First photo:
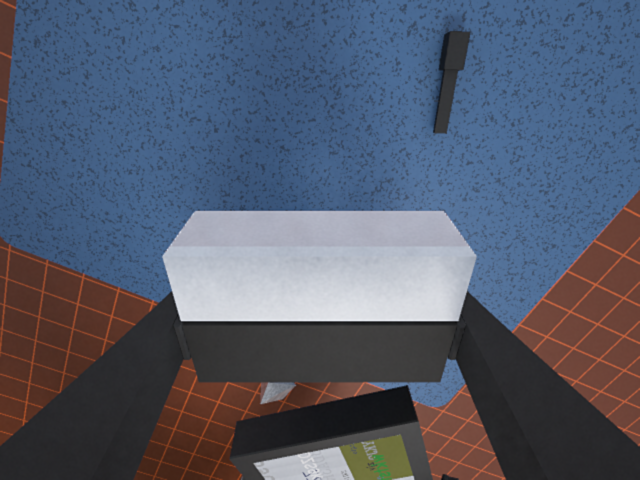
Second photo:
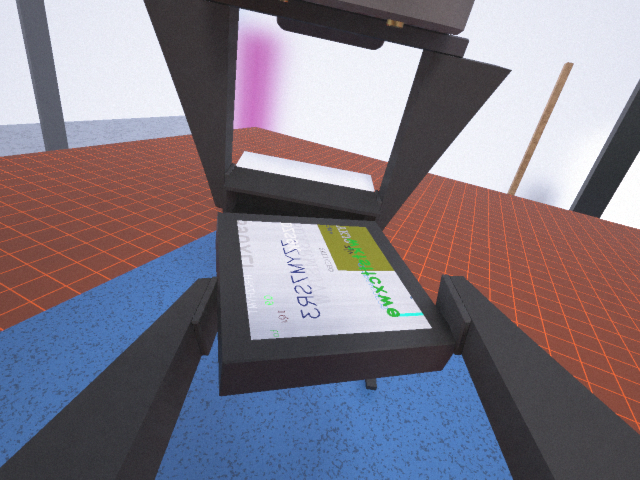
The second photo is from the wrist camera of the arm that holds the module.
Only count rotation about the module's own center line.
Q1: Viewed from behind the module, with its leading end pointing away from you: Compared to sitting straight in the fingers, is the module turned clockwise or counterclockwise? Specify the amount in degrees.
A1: clockwise, 15°
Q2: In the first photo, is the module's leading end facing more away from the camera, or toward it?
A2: toward
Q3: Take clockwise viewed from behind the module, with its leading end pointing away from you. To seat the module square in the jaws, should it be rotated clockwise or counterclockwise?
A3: counterclockwise
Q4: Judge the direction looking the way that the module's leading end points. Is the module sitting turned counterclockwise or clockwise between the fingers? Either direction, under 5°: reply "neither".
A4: clockwise
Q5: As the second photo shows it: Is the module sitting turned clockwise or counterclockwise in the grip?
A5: clockwise
